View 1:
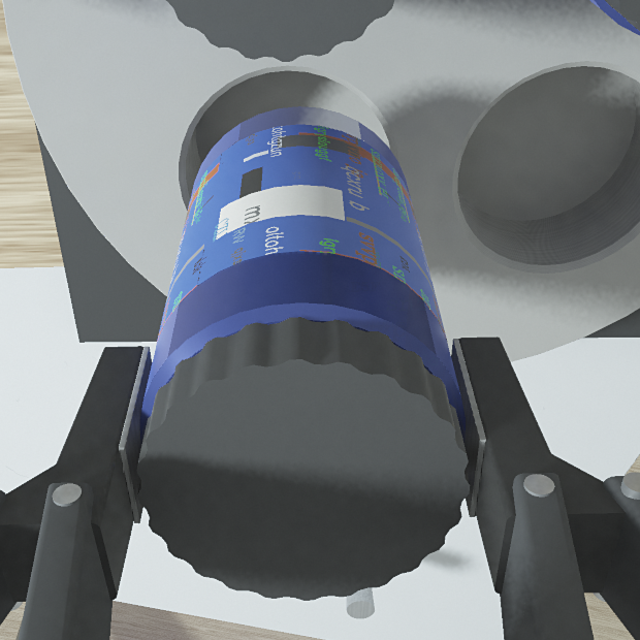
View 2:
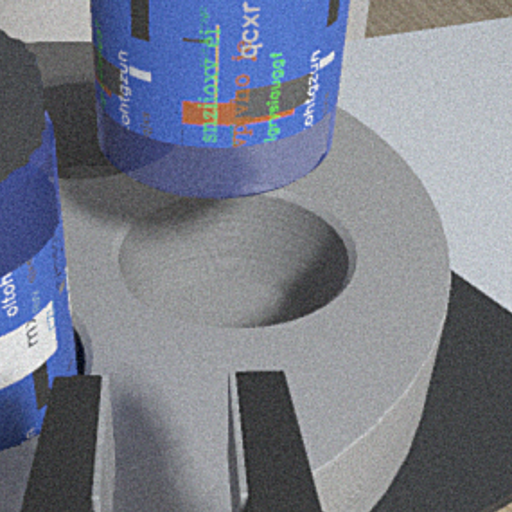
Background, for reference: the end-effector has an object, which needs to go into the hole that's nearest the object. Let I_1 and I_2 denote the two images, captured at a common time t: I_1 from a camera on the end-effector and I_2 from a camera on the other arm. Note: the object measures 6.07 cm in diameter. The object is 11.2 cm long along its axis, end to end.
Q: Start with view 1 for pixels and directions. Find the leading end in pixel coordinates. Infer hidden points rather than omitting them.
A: (300, 212)
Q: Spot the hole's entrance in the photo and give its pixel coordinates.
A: (289, 179)
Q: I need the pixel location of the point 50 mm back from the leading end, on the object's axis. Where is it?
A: (300, 307)
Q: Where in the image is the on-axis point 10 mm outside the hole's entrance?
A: (288, 192)
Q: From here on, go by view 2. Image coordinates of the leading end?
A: (214, 138)
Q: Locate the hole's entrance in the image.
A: (233, 249)
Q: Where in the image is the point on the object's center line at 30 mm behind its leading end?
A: (218, 24)
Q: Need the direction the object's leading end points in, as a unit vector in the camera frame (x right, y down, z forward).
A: [0.02, 0.70, 0.72]
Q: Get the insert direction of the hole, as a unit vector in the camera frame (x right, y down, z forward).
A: [0.02, 0.70, 0.72]
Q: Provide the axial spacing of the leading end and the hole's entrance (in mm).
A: 35.0 mm
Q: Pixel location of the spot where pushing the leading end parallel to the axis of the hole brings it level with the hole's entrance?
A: (211, 249)
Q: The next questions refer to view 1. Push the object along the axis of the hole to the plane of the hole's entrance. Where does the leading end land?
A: (299, 163)
